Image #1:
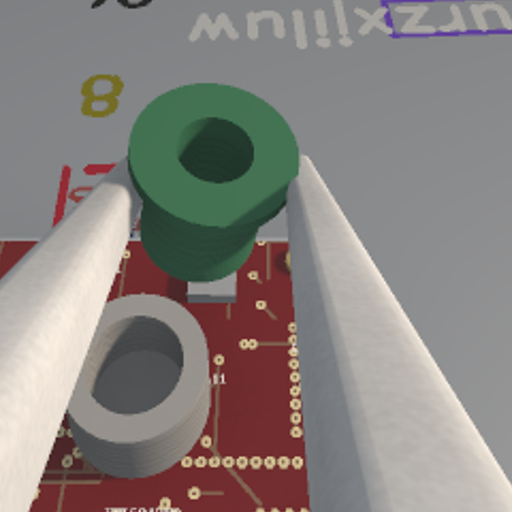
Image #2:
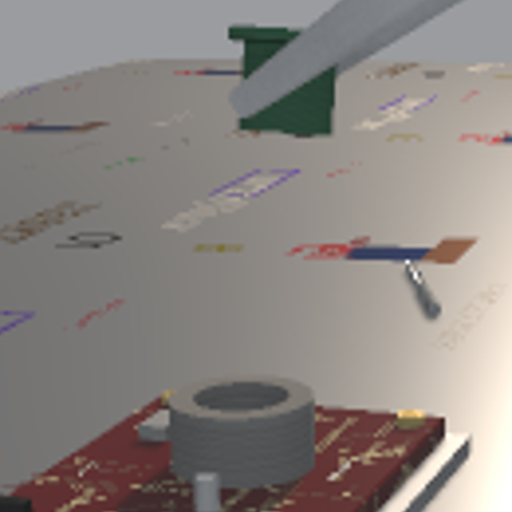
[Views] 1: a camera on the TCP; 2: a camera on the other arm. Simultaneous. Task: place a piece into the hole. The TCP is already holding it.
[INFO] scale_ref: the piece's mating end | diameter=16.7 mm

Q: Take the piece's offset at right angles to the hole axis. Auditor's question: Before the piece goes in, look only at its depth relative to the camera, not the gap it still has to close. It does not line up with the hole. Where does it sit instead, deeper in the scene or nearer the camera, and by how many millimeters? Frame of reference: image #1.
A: Nearer the camera, 7 mm
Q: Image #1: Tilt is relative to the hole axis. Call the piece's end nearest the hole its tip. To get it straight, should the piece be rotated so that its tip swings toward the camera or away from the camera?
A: Toward the camera
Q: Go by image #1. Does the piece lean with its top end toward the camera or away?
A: toward
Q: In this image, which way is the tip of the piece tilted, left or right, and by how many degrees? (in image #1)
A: Left, 9 degrees
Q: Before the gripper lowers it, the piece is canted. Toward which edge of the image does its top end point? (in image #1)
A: Right
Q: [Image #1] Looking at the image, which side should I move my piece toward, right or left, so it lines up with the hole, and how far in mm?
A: Left, 12 mm
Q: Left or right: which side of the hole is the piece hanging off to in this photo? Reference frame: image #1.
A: right
